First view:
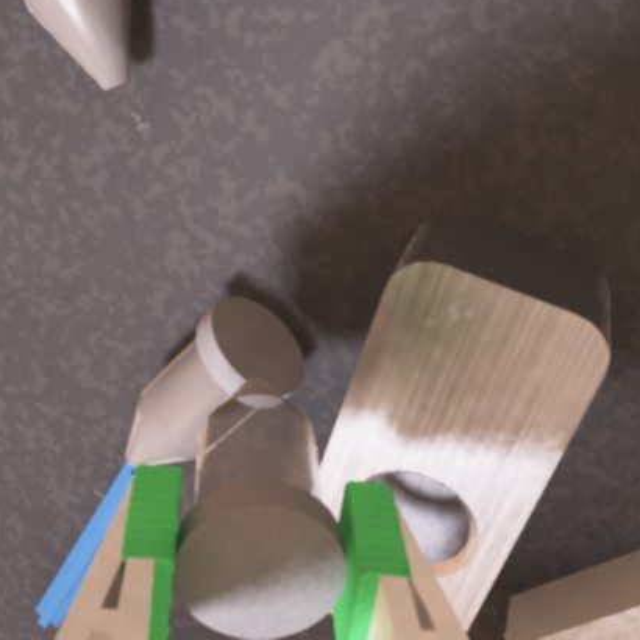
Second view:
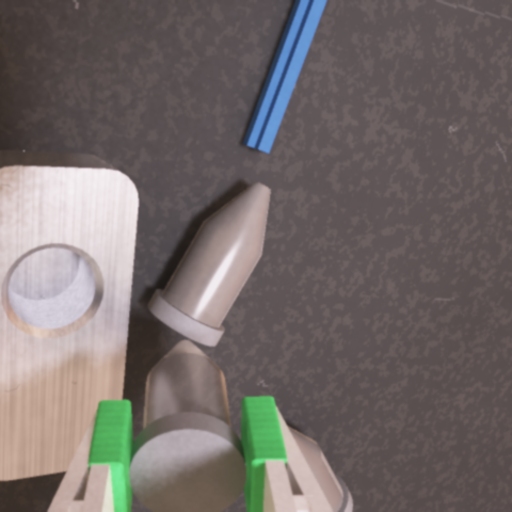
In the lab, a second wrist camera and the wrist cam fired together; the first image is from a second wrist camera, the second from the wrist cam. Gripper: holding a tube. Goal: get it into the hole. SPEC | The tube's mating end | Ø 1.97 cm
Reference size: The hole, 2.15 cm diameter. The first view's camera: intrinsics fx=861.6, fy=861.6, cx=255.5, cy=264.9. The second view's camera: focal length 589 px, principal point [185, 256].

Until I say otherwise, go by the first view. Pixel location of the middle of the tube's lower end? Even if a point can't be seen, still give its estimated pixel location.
[255, 388]
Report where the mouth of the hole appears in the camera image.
[411, 525]
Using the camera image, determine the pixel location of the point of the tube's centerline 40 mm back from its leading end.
[259, 536]
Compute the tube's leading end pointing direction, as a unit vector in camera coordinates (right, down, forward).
[-0.01, -0.40, 0.92]
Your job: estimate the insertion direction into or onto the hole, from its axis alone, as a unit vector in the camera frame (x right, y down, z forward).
[0.35, -0.39, 0.85]
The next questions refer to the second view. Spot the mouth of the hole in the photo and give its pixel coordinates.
[54, 291]
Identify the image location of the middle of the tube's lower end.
[185, 347]
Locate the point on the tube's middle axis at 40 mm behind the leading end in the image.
[187, 449]
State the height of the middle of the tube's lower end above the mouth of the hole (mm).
3 mm
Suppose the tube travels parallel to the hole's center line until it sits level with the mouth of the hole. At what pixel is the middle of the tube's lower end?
[181, 343]
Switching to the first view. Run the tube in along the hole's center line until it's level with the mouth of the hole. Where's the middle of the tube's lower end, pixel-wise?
[260, 381]
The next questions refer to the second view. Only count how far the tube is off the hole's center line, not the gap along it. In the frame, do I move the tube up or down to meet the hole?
up
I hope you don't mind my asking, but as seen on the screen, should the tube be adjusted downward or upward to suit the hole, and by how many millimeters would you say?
Upward, 21 mm
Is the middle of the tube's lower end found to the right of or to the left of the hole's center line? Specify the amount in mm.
Right, 34 mm
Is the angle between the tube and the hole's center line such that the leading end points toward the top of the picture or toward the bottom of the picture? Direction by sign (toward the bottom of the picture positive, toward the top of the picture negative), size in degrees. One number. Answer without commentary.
-4
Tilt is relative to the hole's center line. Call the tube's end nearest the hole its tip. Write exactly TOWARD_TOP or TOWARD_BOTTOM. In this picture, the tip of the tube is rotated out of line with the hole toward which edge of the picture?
TOWARD_TOP
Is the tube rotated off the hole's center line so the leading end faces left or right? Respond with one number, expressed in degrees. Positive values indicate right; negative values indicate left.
21
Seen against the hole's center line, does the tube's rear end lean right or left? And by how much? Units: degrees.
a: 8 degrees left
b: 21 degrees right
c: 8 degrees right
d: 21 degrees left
d
